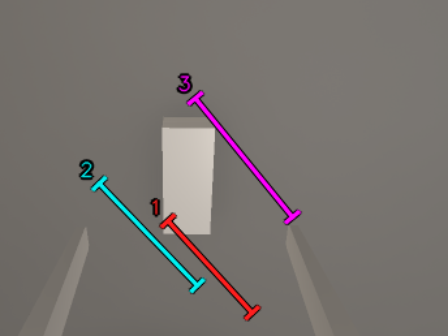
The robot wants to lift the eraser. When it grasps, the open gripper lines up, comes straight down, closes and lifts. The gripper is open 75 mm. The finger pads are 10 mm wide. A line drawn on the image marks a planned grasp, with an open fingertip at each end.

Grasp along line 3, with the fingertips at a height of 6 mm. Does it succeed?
No.
